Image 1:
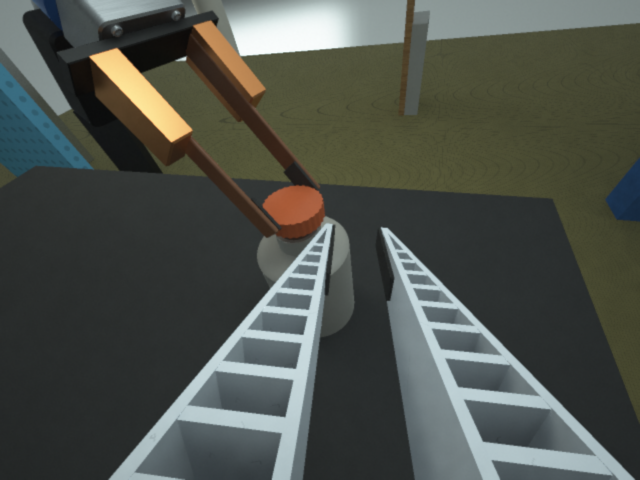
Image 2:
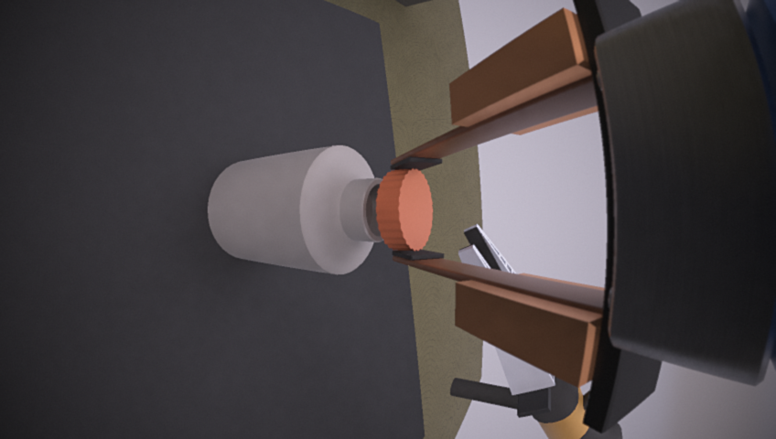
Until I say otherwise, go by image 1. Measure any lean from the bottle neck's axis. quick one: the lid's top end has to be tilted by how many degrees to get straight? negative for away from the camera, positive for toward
+2°
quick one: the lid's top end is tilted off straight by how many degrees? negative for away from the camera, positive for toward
-2°
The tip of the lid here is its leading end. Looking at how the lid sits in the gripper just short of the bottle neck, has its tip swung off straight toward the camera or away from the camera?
Its tip has swung 2° toward the camera.
